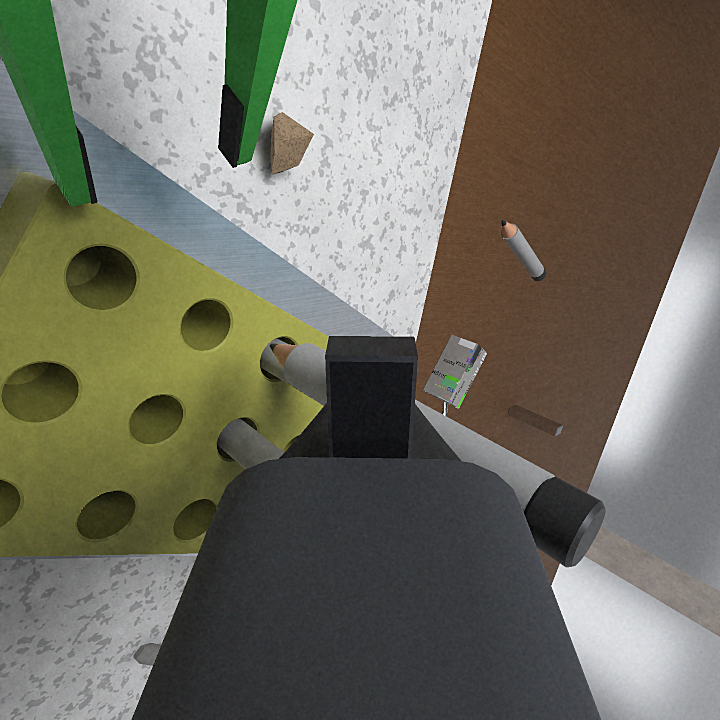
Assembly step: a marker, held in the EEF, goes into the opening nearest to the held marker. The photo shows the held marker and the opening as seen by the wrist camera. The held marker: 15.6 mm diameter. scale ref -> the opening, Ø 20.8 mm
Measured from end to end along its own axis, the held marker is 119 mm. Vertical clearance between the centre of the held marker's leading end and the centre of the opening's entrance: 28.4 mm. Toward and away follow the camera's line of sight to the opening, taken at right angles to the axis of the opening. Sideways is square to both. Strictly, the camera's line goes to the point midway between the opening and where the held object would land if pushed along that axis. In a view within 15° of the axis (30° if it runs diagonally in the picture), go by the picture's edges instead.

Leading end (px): (271, 345)
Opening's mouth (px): (207, 326)
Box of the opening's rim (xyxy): [182, 300, 231, 351]
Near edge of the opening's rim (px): (186, 314)
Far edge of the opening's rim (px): (227, 337)
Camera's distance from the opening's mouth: 19.4 cm
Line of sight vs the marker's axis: 39°
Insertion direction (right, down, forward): [-0.71, -0.34, 0.62]
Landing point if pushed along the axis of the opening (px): (230, 323)
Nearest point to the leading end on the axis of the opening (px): (247, 349)
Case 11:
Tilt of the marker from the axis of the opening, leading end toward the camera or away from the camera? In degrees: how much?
Away, 1°
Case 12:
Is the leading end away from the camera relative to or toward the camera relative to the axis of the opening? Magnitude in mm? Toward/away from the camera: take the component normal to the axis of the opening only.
Away, 8.3 mm
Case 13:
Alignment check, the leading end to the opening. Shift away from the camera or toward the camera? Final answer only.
Toward
